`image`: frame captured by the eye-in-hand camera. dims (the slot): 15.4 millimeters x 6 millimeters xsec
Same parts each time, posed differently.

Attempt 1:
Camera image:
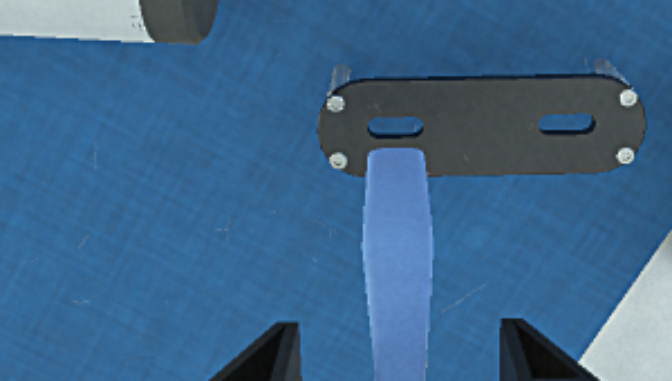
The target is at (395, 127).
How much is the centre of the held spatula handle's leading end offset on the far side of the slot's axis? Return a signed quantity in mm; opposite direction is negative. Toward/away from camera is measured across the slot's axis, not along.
0.0

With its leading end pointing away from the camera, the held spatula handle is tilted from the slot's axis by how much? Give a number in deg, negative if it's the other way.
0

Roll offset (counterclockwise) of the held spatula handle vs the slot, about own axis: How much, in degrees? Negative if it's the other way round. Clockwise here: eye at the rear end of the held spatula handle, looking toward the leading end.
0

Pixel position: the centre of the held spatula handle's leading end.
(396, 153)

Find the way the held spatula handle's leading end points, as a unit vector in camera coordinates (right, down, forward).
[0.02, -0.29, 0.96]

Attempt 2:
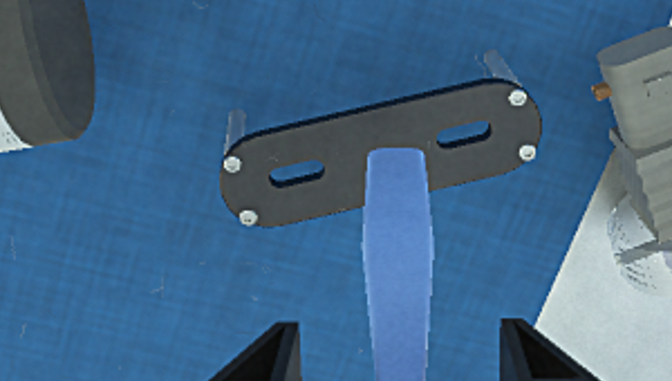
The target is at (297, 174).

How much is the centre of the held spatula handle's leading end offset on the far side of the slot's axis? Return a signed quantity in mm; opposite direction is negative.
-9.5

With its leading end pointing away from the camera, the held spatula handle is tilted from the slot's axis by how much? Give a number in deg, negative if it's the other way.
+5

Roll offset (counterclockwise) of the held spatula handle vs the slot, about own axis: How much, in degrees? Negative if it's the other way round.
-11

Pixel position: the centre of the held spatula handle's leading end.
(396, 153)

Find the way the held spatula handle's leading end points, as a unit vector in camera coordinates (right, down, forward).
[0.02, -0.29, 0.96]

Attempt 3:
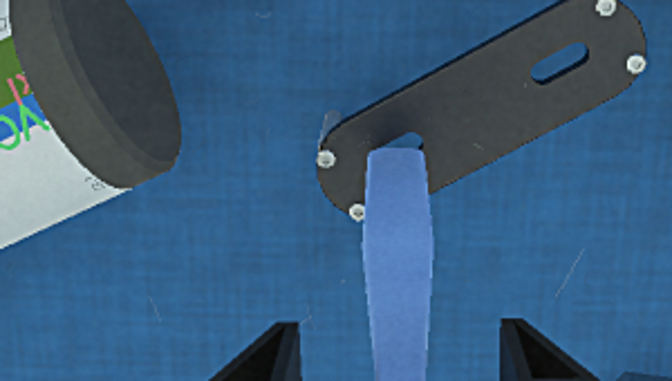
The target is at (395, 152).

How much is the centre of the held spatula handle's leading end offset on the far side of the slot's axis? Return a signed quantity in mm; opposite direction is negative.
-0.1

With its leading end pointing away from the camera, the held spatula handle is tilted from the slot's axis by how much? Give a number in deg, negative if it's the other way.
0

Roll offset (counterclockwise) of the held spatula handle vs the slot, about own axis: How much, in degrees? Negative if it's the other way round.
-29

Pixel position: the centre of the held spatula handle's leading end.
(396, 153)

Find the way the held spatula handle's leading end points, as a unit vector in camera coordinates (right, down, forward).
[0.02, -0.29, 0.96]

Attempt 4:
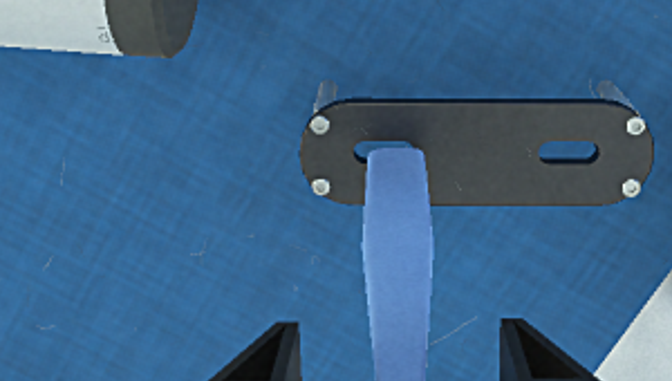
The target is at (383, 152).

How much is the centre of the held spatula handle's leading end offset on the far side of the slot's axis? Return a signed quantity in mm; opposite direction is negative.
+0.1

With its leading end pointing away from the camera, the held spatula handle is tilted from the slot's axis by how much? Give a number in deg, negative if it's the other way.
0

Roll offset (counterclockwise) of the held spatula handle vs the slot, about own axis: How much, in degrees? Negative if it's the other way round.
+1

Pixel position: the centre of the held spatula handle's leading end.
(396, 153)

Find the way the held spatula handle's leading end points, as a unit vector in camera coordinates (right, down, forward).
[0.02, -0.29, 0.96]

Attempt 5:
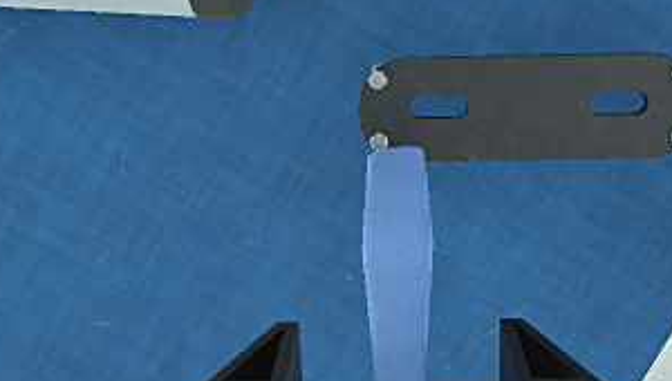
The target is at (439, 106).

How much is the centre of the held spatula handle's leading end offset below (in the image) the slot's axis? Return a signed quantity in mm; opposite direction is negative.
+10.6

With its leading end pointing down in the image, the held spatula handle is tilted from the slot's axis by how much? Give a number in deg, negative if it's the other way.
-10

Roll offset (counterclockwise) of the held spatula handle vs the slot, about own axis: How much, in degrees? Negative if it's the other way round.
+6

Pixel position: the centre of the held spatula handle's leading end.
(395, 153)

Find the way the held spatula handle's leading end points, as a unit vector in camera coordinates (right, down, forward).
[0.02, -0.29, 0.96]

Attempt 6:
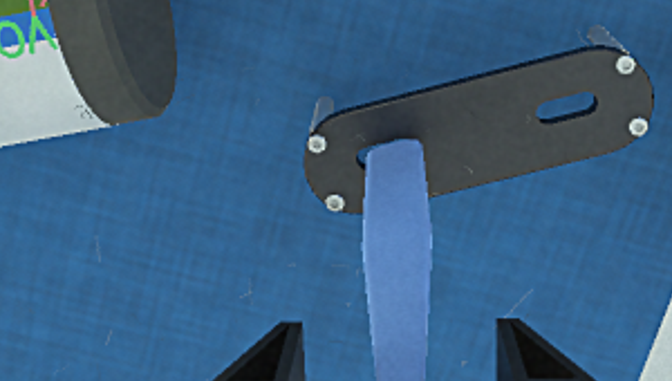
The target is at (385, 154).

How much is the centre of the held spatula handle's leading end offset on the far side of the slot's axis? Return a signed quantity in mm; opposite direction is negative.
-1.7

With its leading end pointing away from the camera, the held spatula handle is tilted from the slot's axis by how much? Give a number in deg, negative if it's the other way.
-1

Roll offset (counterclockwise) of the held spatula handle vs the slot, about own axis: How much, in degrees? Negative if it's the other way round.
0

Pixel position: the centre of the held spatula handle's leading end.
(394, 148)

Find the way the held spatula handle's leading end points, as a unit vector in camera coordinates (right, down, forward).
[0.02, -0.30, 0.95]

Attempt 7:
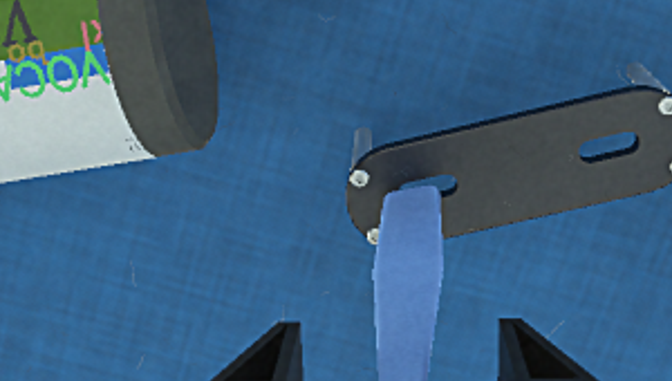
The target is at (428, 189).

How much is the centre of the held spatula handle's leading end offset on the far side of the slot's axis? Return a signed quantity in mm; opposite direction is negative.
+0.7

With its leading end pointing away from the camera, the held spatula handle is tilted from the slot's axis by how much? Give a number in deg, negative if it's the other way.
+6

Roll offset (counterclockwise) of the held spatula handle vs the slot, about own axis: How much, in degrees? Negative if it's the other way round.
-3

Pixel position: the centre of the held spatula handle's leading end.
(411, 193)

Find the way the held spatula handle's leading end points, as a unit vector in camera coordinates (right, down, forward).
[0.06, -0.19, 0.98]

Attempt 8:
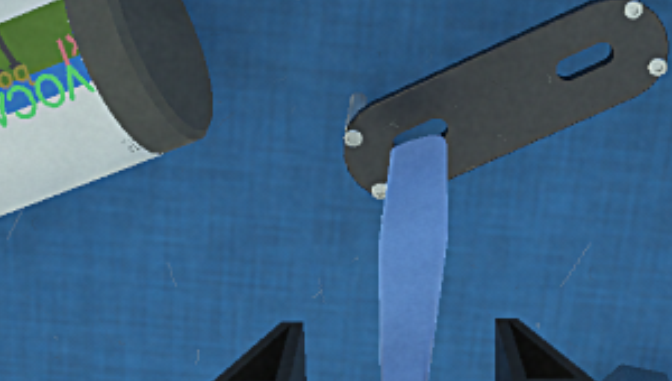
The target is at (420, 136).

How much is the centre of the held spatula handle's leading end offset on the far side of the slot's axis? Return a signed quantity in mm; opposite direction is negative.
-1.8

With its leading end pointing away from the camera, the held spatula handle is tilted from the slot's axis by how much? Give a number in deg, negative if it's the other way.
-1

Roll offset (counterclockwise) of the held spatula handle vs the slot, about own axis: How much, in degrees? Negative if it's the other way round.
-8

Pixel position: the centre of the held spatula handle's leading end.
(418, 144)

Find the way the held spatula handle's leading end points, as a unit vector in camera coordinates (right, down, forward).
[0.07, -0.31, 0.95]
